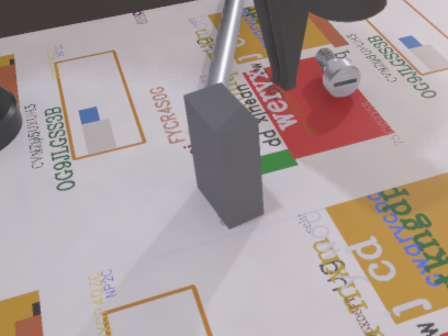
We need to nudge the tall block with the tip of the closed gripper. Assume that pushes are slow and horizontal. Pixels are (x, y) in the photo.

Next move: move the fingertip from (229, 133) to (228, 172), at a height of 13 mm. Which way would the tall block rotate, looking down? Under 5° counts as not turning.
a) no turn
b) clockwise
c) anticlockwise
a

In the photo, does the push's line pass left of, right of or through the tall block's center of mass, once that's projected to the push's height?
Through it

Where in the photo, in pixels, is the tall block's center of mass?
(225, 156)

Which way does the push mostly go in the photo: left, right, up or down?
down
